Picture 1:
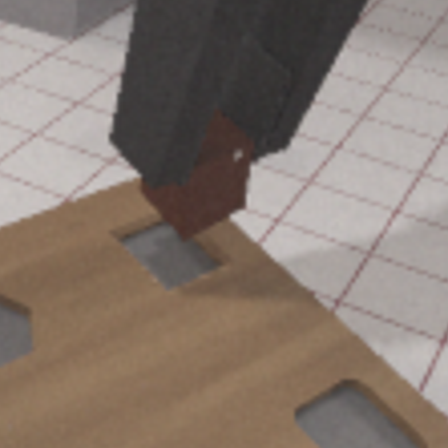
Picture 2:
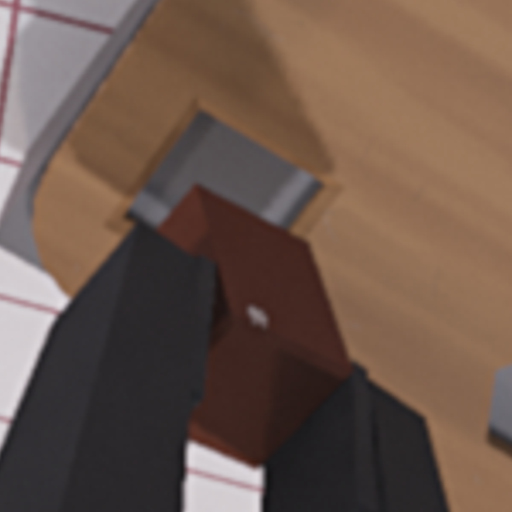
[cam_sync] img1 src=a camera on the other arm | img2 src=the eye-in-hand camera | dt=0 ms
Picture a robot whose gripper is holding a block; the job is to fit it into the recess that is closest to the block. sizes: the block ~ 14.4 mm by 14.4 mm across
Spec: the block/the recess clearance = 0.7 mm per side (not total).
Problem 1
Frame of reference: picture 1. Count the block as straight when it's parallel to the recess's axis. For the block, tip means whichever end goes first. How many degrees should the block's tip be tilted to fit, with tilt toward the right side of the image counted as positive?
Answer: -9°

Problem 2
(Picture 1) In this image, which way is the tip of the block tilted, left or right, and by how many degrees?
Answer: Right, 9 degrees

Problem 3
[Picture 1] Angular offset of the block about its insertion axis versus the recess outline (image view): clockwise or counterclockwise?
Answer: clockwise

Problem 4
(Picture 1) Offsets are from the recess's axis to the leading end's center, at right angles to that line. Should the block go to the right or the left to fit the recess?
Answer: It should go to the left.

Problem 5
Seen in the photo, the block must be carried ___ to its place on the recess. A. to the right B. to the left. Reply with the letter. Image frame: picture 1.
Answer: B

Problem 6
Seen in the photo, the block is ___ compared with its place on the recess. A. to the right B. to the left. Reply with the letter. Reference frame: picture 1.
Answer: A

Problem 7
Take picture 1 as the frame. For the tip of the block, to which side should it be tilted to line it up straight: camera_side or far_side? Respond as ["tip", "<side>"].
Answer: ["tip", "camera_side"]

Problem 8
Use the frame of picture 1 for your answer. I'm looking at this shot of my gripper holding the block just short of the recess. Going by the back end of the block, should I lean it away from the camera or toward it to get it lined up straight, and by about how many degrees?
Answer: Away from the camera, 13°

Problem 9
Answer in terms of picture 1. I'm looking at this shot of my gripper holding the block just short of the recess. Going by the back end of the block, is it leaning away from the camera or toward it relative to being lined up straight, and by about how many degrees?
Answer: Toward the camera, 13°

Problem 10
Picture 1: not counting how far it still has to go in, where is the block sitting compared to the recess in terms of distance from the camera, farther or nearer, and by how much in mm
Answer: farther, 0.8 mm

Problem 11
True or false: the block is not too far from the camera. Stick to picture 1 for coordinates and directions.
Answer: False
